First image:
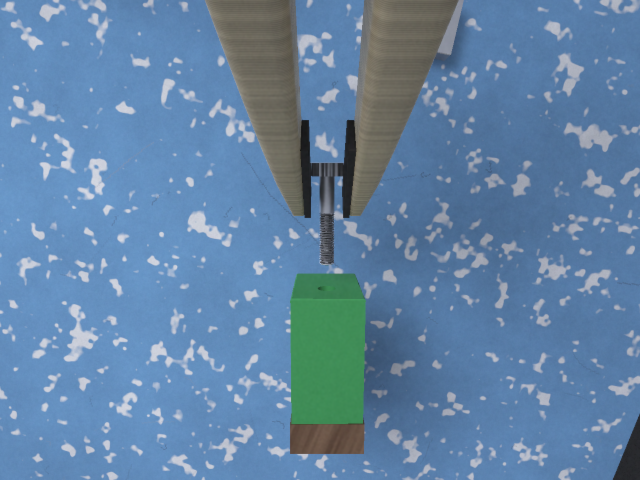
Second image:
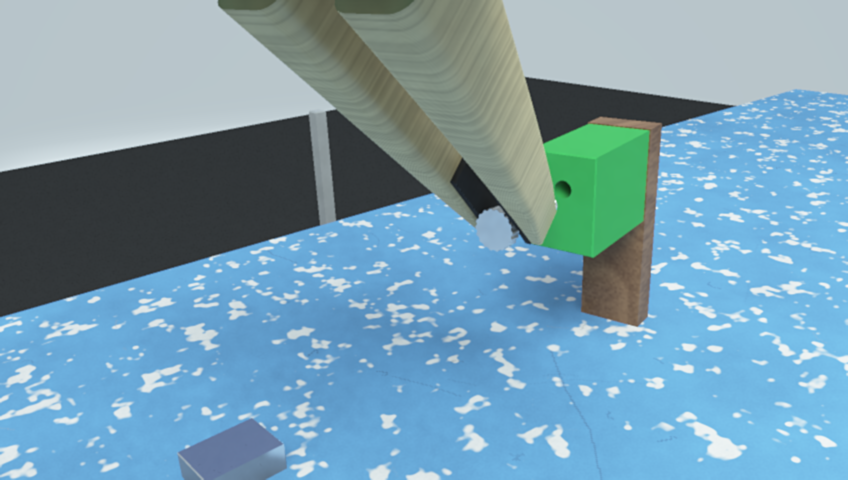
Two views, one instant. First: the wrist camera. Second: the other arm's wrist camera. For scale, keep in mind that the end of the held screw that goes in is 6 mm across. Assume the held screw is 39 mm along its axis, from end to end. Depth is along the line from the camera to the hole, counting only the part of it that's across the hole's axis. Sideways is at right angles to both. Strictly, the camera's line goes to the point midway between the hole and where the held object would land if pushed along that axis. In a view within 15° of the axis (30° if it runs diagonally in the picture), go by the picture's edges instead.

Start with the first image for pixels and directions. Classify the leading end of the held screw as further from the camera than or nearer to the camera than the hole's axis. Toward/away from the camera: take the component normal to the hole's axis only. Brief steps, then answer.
The first image: tip at (326, 263), hole at (326, 288)
The second image: tip at (550, 205), hole at (562, 189)
Let g be the gap along the axis, d the offset away from the first image's camera, and s the offset to the right in the first image
s ≈ 0.0 mm
In the first image it looks 9.8 mm out along the axis: 0.96 g + 0.27 d = 9.8
In the second image it looks 2.8 mm across the axis (down is positive): 0.81 d - 0.58 s = 2.8
Solving: g = 9.2 mm, d = 3.5 mm
Final answer: Further
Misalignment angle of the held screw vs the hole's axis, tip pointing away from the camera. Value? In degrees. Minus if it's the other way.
4
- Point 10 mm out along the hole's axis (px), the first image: (326, 263)
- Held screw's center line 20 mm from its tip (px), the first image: (326, 213)
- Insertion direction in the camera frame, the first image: [0.00, 0.99, 0.16]
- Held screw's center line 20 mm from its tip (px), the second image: (522, 217)
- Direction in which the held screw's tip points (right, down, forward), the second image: [0.60, -0.26, 0.76]
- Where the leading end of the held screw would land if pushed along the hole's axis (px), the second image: (562, 198)
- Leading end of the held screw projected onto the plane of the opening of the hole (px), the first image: (326, 286)
